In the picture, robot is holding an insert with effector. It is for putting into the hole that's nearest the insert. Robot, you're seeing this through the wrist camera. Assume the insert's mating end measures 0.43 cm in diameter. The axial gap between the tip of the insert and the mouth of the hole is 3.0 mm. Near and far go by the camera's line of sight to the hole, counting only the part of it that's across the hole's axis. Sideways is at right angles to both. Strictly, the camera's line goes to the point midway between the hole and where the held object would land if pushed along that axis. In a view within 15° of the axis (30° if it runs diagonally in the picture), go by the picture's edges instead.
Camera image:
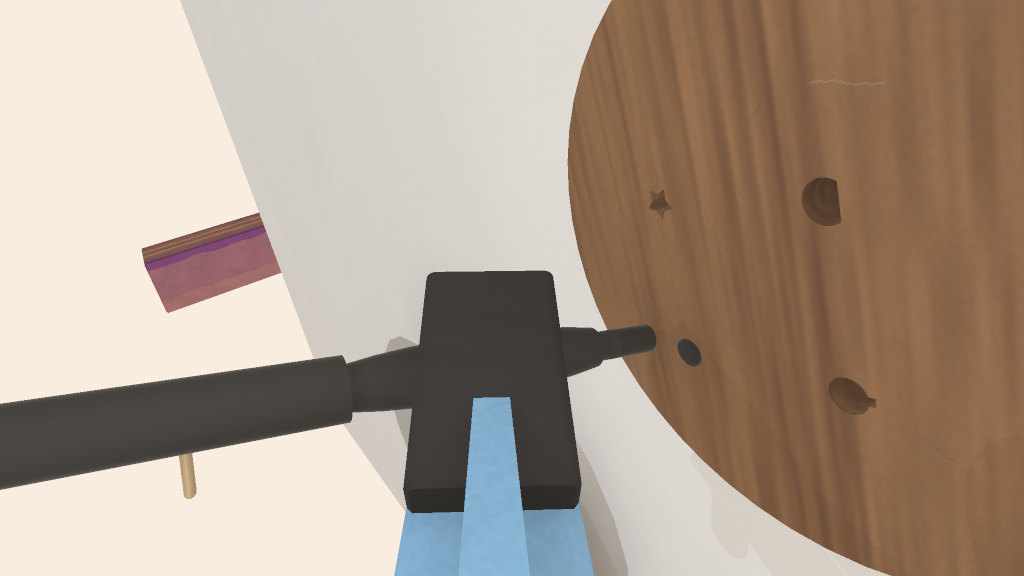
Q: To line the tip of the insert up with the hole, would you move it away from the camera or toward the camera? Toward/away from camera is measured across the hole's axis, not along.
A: toward
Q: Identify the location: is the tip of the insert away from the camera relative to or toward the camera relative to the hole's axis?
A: away
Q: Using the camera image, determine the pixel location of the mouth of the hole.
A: (689, 352)
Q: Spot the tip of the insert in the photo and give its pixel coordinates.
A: (647, 338)
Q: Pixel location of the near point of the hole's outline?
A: (697, 348)
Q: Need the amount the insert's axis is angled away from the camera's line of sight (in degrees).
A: 52°
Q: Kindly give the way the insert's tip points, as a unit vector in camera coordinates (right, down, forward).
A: [0.89, -0.10, 0.44]
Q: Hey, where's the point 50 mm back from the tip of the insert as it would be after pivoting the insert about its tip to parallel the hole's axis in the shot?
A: (338, 509)
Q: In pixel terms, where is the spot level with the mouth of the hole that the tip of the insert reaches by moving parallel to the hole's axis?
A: (661, 330)
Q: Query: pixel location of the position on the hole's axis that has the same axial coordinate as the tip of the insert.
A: (675, 360)
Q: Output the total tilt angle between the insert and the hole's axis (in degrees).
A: 16°
